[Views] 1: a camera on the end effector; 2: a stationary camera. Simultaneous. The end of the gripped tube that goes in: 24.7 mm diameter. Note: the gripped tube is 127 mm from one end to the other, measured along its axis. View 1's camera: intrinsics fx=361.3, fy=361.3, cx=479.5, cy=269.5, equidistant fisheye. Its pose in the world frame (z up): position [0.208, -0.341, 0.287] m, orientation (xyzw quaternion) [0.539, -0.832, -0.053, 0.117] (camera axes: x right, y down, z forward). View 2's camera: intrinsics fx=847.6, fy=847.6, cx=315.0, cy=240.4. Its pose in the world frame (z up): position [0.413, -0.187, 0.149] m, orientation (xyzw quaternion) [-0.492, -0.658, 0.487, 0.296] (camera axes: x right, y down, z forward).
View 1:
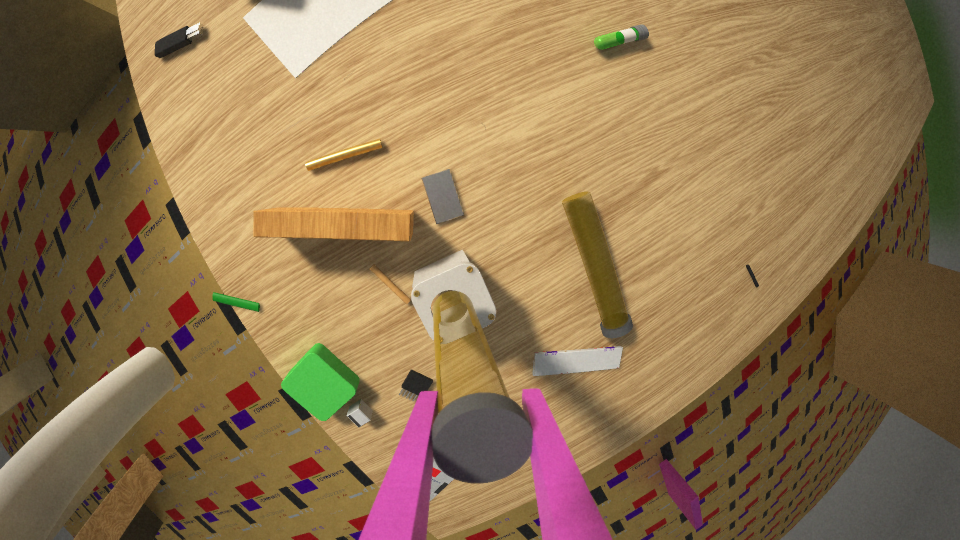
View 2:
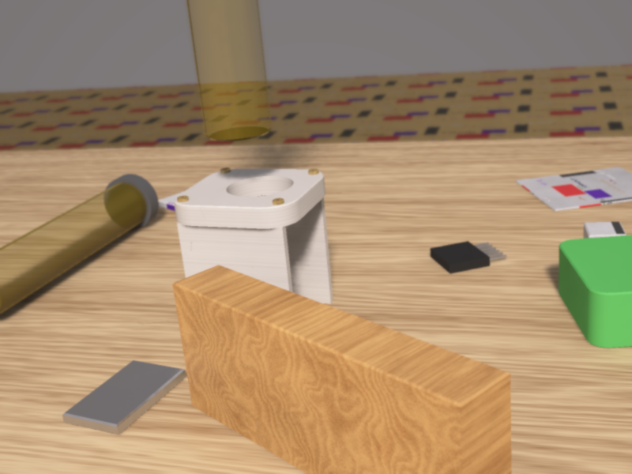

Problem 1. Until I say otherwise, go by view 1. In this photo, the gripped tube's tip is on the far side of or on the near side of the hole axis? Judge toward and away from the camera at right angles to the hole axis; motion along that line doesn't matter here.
Near side

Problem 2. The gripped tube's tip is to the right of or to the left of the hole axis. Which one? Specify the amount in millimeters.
Right, 1.8 mm

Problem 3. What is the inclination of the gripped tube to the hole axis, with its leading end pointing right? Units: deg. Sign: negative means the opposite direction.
0
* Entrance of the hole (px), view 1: [449, 308]
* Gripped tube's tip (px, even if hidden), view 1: [453, 309]
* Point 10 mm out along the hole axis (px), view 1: [450, 313]
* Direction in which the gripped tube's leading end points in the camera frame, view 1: [-0.14, -0.21, 0.97]
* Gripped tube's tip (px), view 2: [239, 133]
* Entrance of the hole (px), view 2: [259, 186]
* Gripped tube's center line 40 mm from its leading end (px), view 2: [225, 22]
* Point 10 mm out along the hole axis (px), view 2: [256, 160]
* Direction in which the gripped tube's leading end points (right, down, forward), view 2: [0.09, 0.93, 0.35]
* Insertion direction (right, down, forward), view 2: [0.09, 0.93, 0.35]
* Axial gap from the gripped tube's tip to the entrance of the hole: 21.9 mm
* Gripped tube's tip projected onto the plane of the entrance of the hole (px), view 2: [246, 190]
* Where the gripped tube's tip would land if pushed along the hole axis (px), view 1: [450, 299]

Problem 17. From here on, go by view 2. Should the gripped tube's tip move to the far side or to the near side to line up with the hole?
Far side

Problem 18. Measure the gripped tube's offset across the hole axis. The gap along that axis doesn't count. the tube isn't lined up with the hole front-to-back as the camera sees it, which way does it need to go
back, away from the camera
